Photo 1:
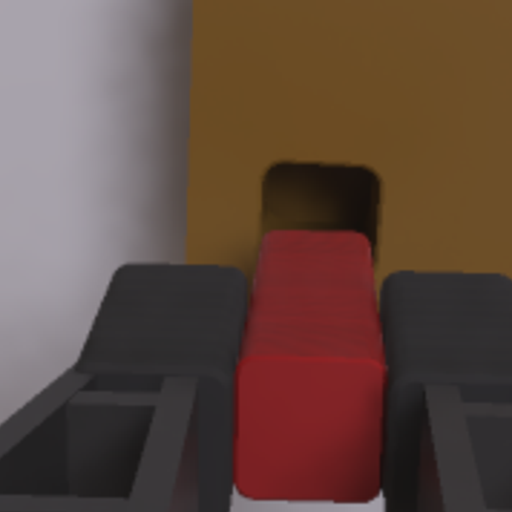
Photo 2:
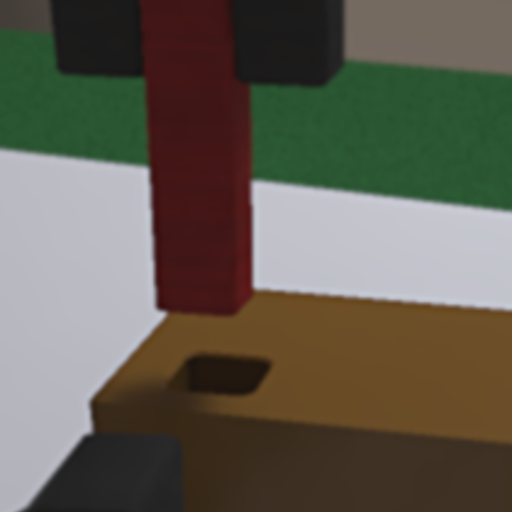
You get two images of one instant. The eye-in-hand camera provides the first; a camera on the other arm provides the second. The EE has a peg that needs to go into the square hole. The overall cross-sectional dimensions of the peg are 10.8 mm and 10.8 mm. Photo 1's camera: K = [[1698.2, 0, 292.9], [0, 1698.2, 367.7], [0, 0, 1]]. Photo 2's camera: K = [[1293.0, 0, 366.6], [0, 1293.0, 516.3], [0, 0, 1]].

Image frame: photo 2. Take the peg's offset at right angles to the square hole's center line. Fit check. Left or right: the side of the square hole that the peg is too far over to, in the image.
Left

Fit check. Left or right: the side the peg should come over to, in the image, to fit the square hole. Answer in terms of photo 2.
Right

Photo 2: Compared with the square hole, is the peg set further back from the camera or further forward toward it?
Further forward

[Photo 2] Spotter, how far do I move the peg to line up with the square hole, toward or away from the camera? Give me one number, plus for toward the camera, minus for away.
-3.0 mm

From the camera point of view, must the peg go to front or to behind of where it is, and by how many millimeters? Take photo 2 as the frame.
To behind, 3.0 mm

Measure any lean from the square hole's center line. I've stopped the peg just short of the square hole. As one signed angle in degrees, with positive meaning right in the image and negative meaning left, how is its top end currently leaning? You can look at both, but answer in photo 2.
1.5°

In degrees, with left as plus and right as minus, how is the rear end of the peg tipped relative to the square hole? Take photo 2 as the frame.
-1.5°

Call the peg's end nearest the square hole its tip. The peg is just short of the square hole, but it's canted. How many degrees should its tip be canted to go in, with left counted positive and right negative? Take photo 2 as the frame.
-1.5°

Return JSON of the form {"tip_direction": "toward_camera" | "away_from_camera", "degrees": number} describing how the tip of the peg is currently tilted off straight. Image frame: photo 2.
{"tip_direction": "toward_camera", "degrees": 5.0}

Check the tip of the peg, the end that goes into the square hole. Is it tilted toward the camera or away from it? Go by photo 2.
Toward the camera
